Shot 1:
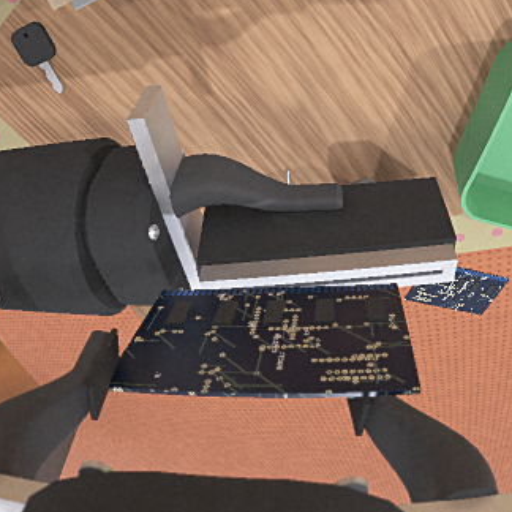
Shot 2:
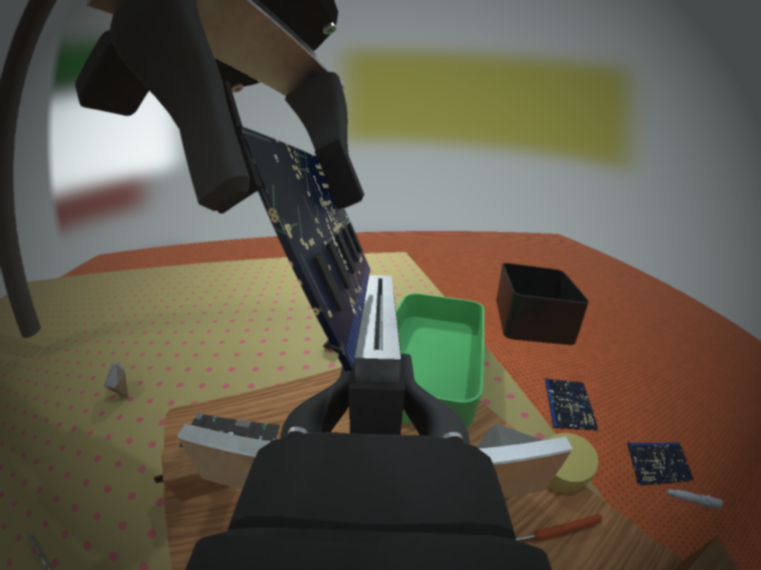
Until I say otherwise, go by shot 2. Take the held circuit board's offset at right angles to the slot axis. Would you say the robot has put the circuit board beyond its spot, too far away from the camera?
No
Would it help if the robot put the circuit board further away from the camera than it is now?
Yes
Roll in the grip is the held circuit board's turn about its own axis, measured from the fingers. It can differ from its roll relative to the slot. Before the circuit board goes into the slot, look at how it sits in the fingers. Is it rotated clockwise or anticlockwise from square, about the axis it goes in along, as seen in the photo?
It's rotated anticlockwise from square.
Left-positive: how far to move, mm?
-5.7 mm
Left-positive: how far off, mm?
5.7 mm
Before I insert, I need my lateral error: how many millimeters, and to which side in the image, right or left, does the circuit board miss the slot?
5.7 mm, left
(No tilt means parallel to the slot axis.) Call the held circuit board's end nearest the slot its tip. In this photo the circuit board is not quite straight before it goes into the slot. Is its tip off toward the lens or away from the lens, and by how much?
Away from the lens, 2°
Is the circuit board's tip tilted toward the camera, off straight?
No.
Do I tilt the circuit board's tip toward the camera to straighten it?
Yes.
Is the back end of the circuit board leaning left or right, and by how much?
Left, 24°
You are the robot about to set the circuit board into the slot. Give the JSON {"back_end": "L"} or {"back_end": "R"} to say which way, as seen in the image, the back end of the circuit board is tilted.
{"back_end": "L"}
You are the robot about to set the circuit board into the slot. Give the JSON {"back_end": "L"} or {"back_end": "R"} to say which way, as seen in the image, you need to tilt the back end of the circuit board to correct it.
{"back_end": "R"}
